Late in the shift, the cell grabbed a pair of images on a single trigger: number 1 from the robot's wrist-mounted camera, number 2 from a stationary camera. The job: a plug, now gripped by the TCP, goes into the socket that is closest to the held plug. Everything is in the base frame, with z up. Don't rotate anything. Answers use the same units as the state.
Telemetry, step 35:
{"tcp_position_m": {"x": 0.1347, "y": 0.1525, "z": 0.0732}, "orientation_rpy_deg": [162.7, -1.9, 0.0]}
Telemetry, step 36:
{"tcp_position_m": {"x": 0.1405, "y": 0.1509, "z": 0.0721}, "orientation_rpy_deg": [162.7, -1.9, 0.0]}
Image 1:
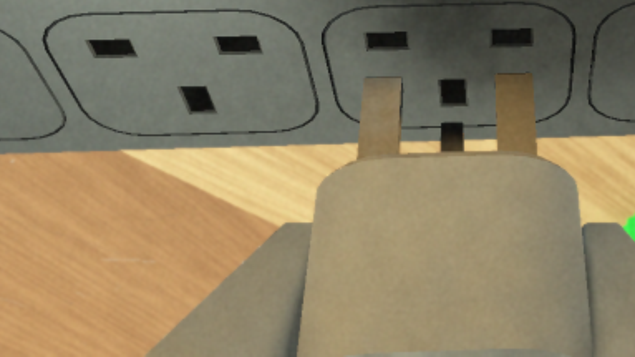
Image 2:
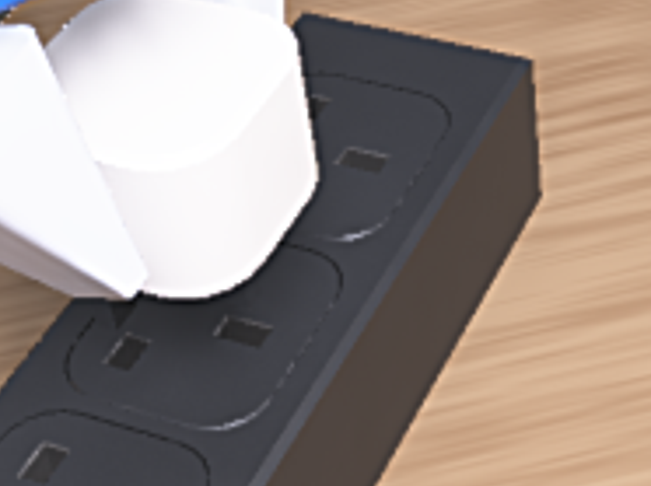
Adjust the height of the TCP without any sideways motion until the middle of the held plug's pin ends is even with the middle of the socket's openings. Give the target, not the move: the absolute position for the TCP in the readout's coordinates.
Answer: {"x": 0.1405, "y": 0.1509, "z": 0.0637}
